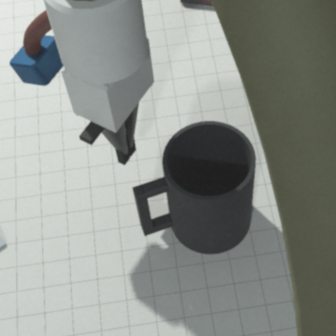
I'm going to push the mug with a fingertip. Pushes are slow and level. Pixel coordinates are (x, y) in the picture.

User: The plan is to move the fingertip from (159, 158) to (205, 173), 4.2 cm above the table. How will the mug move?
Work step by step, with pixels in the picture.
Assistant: In the picture, it goes mostly right.
The center of mass is at (203, 196).
The push's line passes above the center of mass.
Pushing right, above the center of mass, turns it clockwise.
Answer: It slides, and turns clockwise by about 15° (seen from above).
